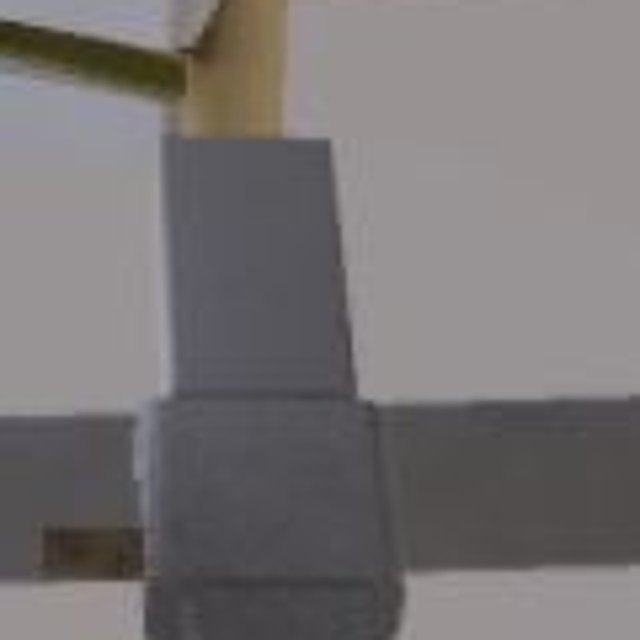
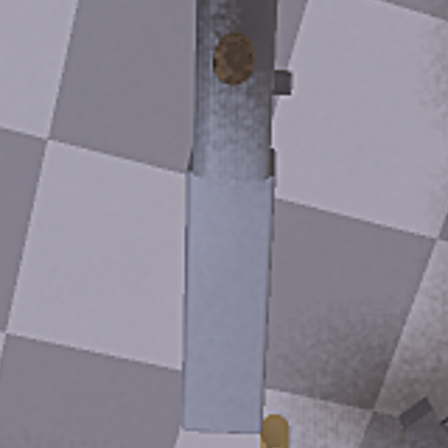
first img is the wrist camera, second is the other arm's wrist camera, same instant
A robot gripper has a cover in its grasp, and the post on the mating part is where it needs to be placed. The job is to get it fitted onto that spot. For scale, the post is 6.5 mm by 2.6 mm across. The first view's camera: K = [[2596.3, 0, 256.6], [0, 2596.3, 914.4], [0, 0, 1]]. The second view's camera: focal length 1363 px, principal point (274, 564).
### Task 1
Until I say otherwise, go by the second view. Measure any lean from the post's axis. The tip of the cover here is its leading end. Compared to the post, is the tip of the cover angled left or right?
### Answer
Left.
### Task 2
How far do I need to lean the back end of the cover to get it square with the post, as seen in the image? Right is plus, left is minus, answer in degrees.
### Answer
-3°
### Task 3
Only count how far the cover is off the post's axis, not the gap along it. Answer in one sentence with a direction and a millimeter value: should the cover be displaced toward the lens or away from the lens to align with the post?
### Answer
It should be displaced 0.6 mm toward the lens.
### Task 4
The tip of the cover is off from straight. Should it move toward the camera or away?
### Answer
away
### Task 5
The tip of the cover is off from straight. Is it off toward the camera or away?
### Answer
toward
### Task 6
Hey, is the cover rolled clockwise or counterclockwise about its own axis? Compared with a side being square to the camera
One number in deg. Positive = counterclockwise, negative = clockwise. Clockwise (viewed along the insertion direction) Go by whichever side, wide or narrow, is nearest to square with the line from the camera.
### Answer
-1
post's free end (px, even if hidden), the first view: (227, 216)
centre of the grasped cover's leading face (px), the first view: (240, 176)
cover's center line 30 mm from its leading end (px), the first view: (269, 547)
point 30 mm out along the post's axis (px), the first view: (208, 559)
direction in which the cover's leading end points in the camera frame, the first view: [-0.06, -0.84, 0.54]
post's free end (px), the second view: (274, 430)
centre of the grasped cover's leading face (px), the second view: (223, 410)
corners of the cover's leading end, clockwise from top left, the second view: (187, 386), (262, 390), (262, 436), (180, 432)
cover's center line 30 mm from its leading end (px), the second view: (236, 47)
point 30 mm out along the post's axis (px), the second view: (274, 78)
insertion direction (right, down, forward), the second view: [0.00, 0.84, 0.55]
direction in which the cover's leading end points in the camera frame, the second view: [-0.05, 0.88, 0.47]
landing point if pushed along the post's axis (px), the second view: (223, 427)
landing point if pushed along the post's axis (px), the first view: (241, 159)
